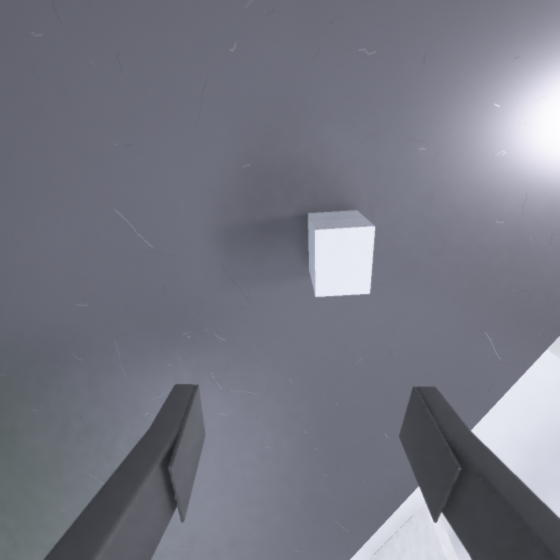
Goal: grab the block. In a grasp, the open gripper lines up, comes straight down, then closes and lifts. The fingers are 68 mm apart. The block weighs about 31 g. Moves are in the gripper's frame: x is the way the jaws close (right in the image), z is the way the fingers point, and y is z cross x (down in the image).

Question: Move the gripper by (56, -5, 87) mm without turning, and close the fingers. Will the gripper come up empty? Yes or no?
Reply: Yes

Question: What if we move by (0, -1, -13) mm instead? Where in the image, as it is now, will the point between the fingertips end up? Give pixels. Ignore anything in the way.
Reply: (308, 446)

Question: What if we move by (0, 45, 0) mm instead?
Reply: (298, 491)
